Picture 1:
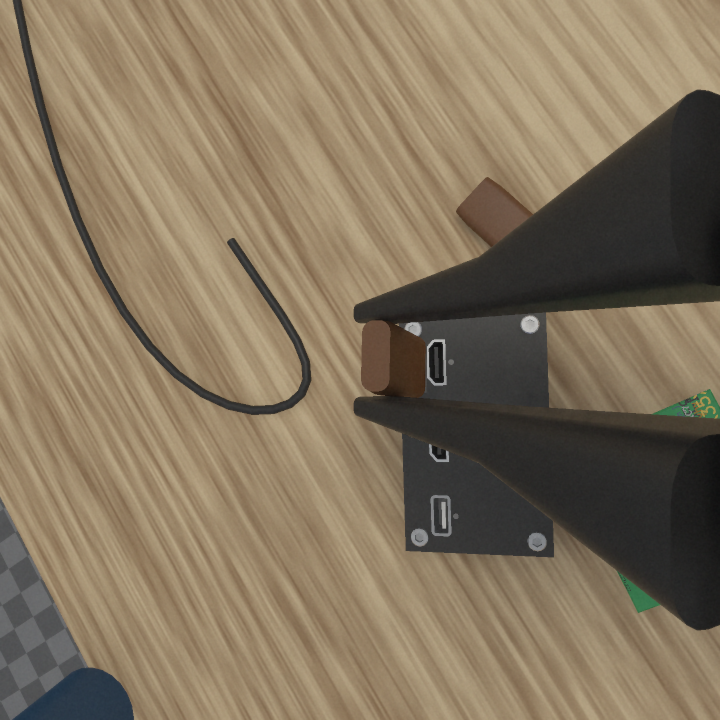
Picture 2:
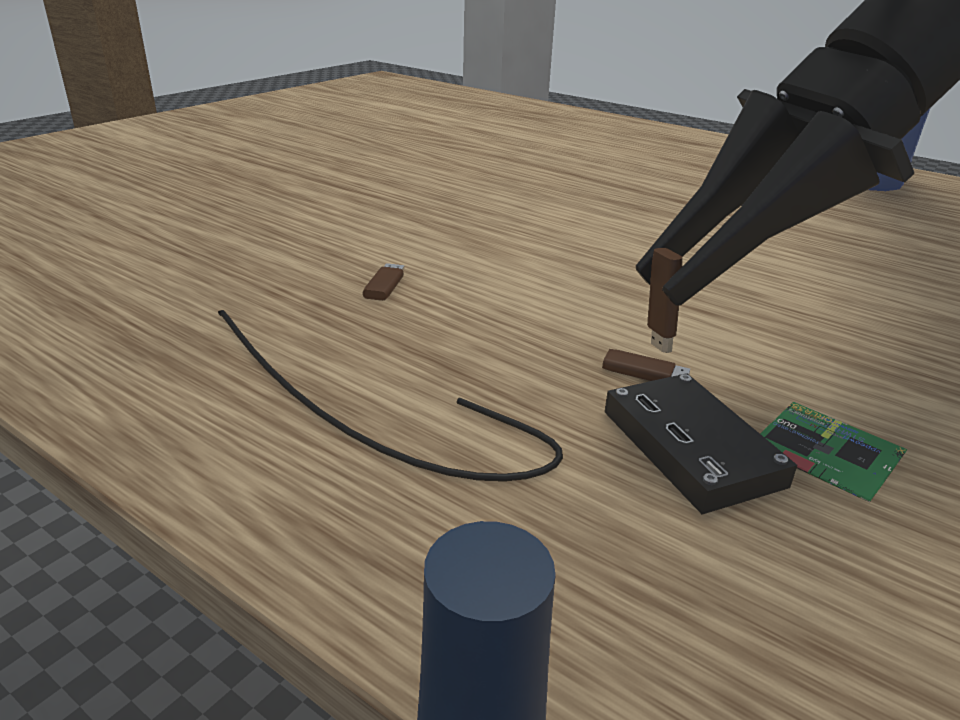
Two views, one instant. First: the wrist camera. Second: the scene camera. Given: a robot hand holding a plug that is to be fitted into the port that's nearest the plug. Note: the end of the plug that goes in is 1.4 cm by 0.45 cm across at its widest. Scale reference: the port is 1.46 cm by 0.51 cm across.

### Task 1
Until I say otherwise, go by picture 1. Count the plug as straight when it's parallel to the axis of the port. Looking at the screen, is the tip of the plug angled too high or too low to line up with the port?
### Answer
Too low
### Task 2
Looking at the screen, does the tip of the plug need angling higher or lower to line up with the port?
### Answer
Higher
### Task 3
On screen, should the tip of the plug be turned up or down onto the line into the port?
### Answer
up
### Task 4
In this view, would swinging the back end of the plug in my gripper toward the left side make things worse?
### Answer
Yes
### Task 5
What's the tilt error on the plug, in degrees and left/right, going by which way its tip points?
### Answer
3° right
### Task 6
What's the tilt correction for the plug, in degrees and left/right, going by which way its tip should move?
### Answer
3° left
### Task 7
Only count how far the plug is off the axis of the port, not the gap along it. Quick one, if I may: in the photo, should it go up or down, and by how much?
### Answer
Up, 2.2 mm
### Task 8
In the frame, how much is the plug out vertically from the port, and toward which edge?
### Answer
2.2 mm, toward the bottom edge
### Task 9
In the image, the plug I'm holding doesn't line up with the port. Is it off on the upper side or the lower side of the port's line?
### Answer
lower
